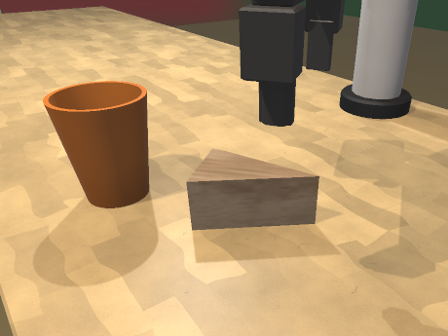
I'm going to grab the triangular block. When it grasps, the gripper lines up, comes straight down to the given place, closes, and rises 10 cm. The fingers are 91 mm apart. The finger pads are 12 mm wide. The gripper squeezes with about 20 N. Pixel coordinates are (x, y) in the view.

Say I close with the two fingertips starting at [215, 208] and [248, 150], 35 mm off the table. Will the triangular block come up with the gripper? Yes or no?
Yes
